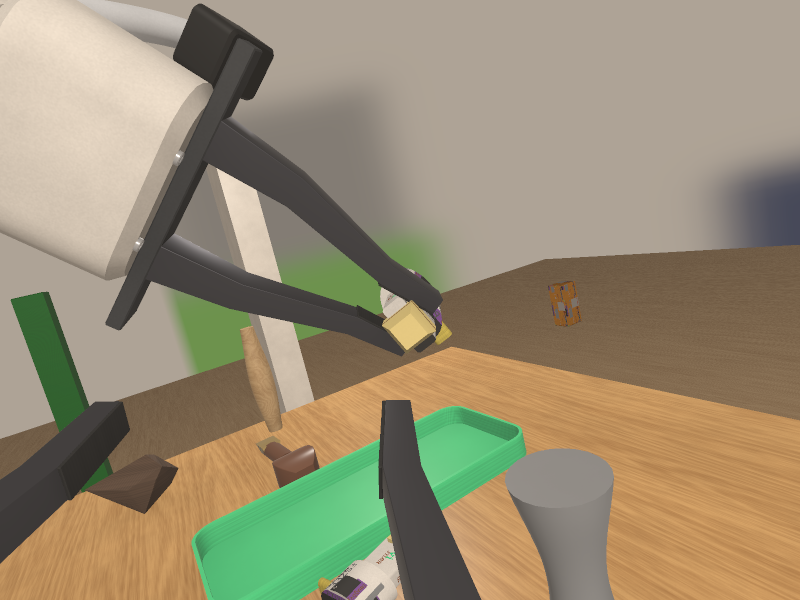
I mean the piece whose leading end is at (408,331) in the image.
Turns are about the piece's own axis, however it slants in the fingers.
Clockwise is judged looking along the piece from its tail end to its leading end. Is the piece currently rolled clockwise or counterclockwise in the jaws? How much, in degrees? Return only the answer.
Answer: Counterclockwise, 16.4 deg

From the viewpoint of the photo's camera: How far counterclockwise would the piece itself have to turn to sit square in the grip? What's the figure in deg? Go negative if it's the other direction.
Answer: 16.4

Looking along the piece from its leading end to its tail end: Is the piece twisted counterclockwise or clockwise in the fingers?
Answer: Clockwise
